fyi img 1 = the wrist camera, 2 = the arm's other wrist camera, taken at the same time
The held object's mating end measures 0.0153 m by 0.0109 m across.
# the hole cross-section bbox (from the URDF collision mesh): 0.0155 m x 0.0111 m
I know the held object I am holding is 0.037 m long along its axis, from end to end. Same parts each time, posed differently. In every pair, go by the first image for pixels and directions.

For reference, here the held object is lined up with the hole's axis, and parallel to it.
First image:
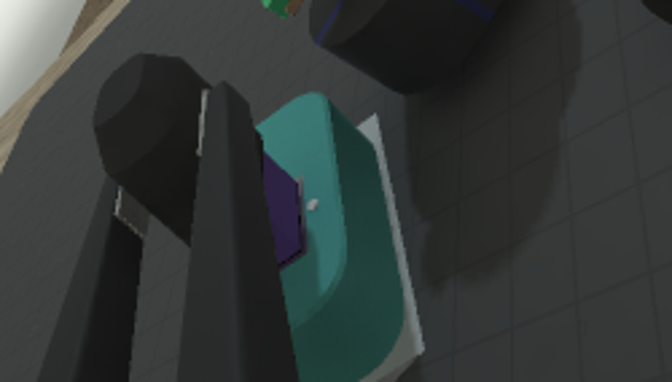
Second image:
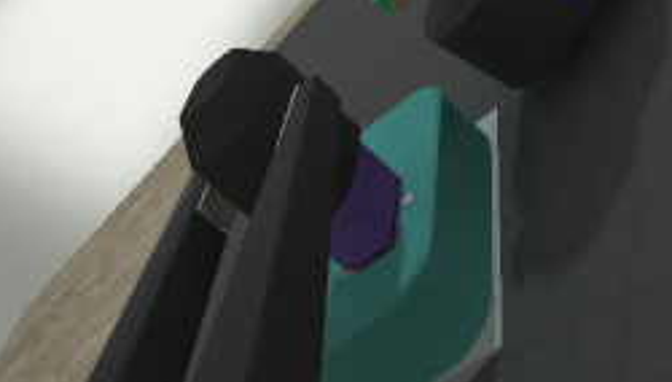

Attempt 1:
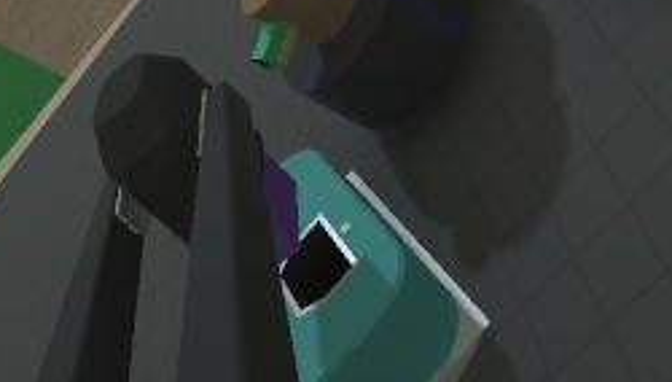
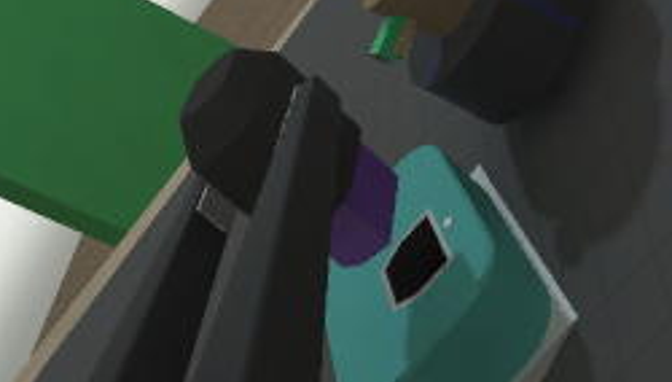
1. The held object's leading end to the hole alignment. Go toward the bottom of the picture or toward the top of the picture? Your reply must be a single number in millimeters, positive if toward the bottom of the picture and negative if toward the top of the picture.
-0.1

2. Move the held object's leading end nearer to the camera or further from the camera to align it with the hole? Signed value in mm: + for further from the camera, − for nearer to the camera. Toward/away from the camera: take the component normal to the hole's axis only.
1.7

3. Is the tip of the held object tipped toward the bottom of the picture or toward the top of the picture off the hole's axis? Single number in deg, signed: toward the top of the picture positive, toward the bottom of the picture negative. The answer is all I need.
0.0

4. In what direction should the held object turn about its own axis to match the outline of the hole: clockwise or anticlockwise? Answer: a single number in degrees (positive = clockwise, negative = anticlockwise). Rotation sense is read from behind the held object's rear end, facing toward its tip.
-22.1
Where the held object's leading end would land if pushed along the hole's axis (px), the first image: (316, 271)

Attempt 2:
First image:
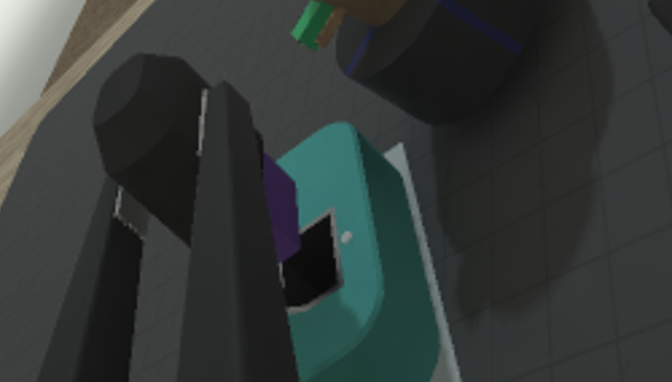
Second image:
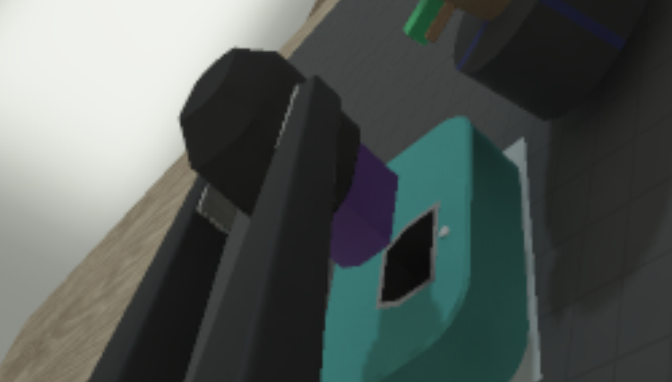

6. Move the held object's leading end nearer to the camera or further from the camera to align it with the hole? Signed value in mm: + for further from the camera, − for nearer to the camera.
0.1

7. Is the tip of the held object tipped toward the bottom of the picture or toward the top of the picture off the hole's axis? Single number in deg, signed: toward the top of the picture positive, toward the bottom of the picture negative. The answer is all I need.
-0.1

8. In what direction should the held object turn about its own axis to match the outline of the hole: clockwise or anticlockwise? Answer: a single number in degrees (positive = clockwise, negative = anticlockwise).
0.0
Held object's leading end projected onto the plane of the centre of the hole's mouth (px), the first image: (308, 264)

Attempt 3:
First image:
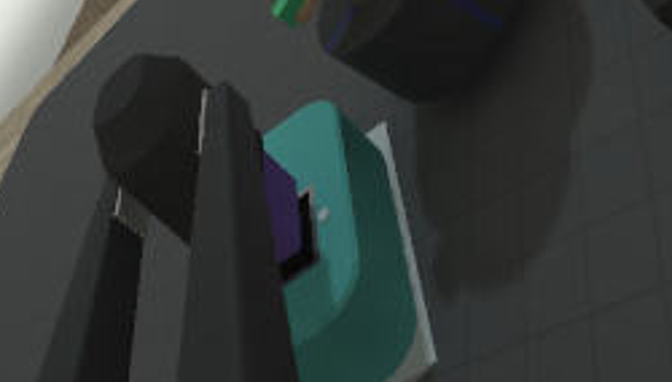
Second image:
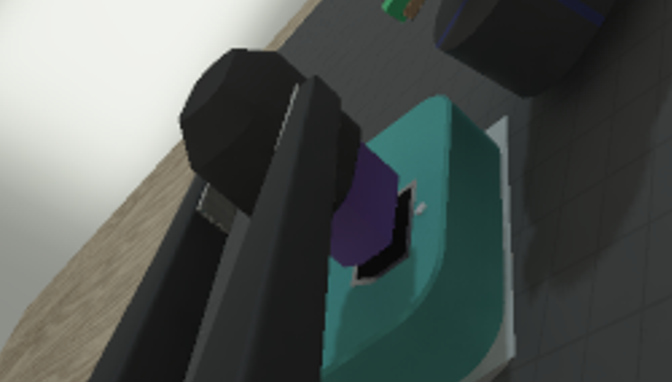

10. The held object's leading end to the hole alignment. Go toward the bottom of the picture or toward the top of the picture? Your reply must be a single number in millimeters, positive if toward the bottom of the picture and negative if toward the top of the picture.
0.1

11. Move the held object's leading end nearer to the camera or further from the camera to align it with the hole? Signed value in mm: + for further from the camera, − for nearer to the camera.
-0.1

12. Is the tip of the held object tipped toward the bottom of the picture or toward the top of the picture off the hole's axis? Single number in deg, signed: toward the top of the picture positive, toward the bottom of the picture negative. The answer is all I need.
0.4

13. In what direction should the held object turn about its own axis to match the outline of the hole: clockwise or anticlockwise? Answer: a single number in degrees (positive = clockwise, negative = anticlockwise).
0.0
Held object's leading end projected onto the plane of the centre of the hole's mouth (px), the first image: (286, 241)

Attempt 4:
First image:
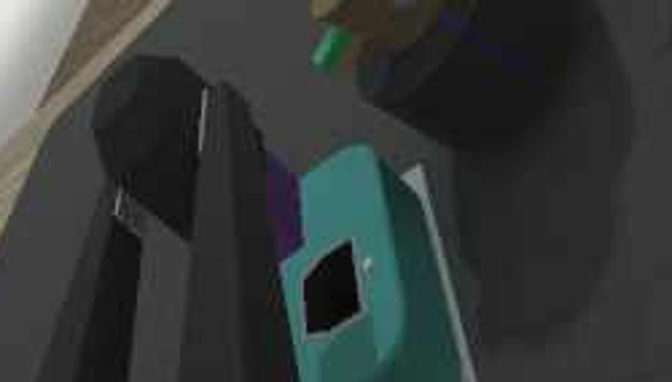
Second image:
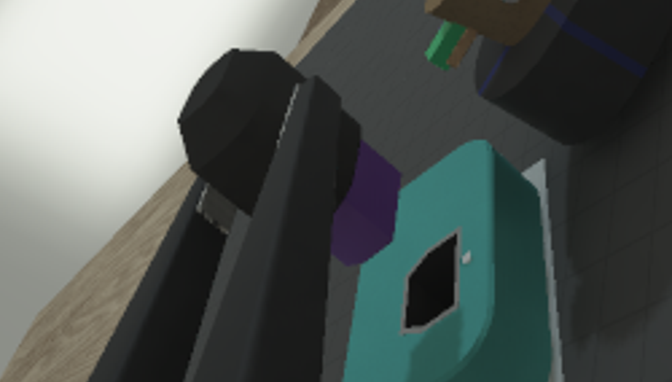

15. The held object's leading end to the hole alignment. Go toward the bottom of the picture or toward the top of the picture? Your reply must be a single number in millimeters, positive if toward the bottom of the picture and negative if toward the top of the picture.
1.4

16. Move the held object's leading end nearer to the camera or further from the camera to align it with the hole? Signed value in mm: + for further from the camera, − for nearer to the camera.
0.9

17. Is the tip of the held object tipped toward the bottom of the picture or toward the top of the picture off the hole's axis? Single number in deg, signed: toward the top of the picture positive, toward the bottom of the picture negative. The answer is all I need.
1.6

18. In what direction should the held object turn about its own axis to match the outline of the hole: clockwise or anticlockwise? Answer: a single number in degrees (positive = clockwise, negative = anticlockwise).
0.0
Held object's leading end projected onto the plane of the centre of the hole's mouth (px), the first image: (337, 285)
